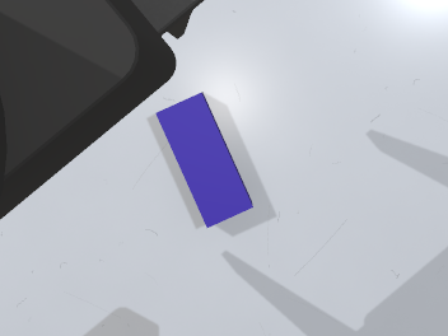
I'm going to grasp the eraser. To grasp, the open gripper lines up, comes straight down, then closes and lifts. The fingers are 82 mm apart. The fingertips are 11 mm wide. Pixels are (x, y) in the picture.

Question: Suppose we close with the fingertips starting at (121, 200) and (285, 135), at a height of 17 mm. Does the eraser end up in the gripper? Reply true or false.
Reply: false
